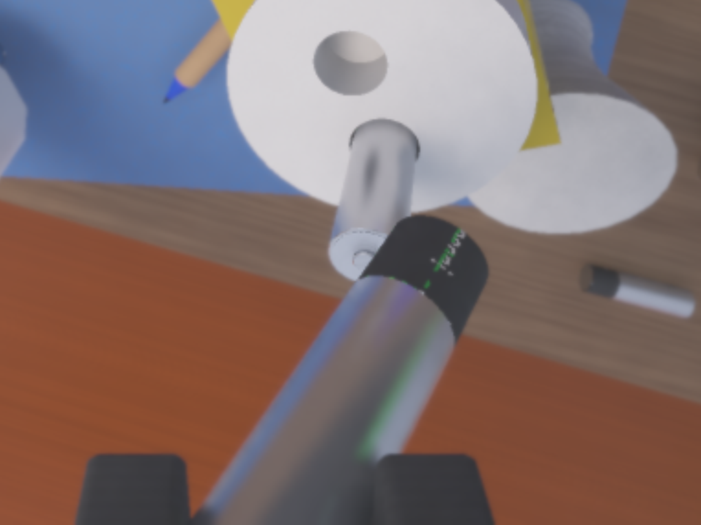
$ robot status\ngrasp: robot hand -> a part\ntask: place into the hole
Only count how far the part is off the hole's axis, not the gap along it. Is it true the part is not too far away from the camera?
Yes
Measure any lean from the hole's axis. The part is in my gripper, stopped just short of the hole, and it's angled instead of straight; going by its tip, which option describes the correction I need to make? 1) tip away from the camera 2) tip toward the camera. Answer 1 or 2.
1
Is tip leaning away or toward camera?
toward
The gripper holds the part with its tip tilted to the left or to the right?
The tip is tilted to the right.
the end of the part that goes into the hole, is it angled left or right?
right
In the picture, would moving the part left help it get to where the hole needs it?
Yes
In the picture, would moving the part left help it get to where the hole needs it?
Yes
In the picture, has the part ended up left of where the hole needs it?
No
